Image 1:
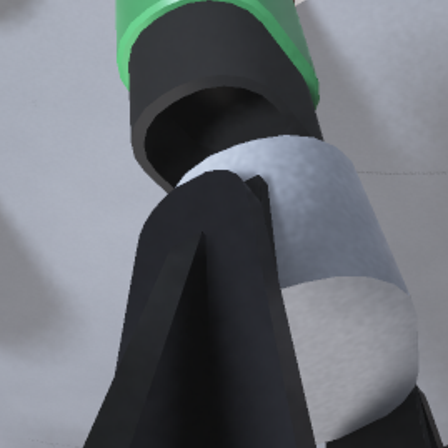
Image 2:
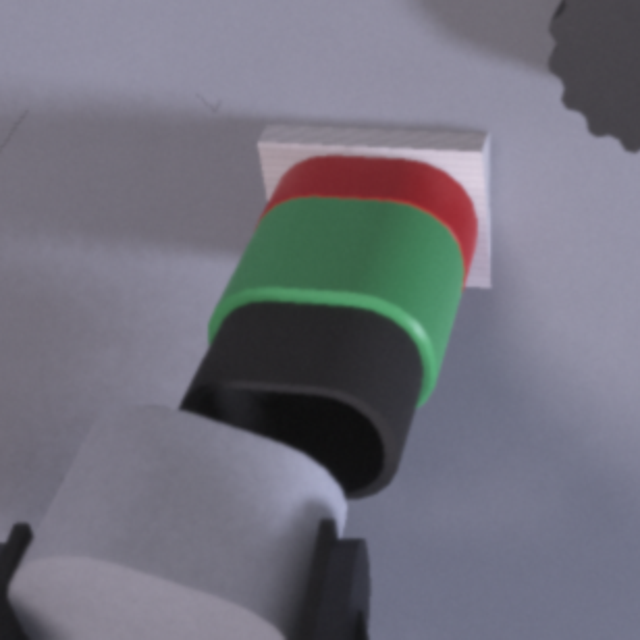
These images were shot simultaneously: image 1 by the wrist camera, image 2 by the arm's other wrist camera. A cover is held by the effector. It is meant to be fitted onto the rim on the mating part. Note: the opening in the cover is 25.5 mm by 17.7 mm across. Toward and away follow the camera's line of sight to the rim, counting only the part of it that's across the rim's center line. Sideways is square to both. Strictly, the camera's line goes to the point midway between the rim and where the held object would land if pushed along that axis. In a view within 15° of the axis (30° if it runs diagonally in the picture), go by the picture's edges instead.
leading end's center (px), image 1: (270, 235)
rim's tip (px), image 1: (234, 162)
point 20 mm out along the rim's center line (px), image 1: (259, 313)
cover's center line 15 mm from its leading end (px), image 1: (304, 348)
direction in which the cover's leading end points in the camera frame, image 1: [-0.17, -0.59, 0.79]
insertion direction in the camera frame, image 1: [-0.09, -0.62, 0.78]
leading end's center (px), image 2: (216, 483)
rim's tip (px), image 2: (286, 442)
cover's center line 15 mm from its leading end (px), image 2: (165, 607)
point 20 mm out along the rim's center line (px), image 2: (227, 592)
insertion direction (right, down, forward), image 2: [0.15, -0.54, 0.83]
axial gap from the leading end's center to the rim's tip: 6.6 mm
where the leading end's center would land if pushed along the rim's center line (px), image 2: (236, 437)
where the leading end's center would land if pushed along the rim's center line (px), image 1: (261, 191)

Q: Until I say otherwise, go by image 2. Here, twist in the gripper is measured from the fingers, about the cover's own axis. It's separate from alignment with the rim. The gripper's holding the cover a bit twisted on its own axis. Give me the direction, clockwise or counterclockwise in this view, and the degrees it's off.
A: Clockwise, 21°

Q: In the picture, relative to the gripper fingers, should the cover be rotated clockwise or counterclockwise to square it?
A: It should be rotated counterclockwise.

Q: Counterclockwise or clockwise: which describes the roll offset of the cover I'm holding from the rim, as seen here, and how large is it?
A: Clockwise, 21°.

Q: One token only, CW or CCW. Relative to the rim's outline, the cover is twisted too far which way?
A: CW

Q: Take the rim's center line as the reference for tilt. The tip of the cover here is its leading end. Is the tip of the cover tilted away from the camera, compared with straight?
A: No

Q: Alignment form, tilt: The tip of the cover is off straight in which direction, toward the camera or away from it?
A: The tip is off straight by 5° toward the camera.
